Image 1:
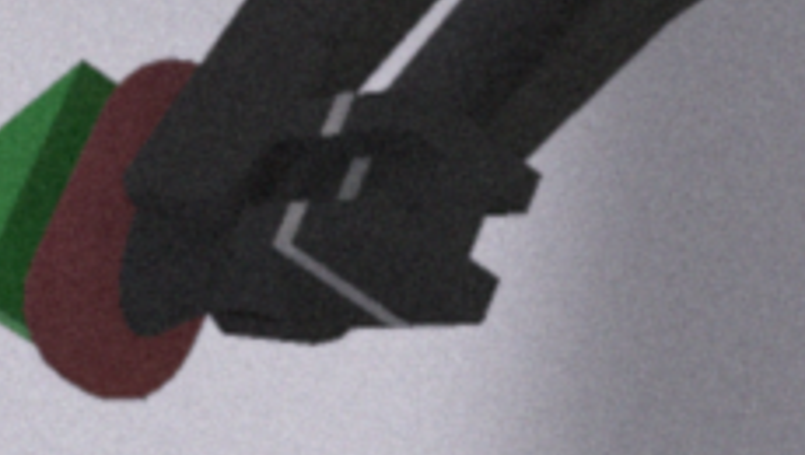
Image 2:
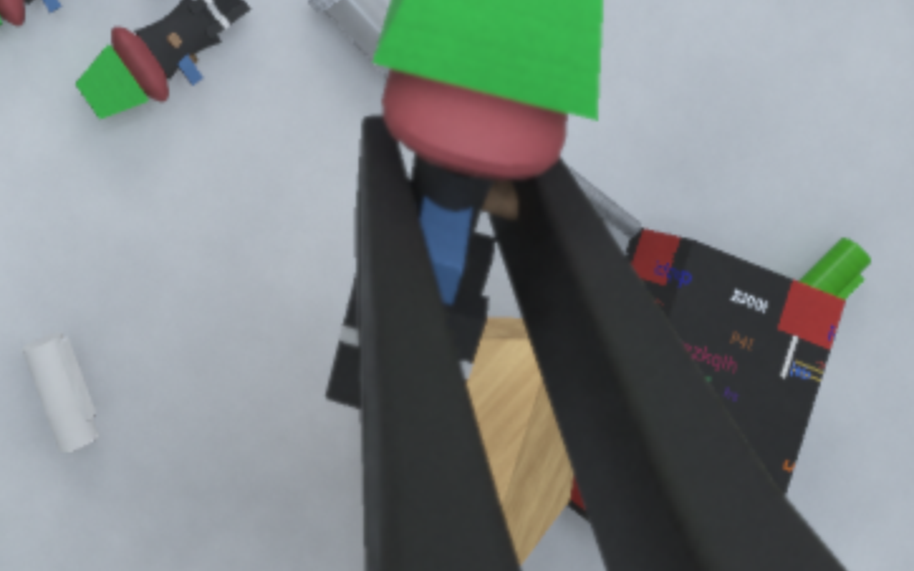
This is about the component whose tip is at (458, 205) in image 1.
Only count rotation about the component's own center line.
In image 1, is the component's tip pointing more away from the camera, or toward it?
toward
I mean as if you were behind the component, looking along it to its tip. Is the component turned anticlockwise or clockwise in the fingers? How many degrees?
clockwise, 18°
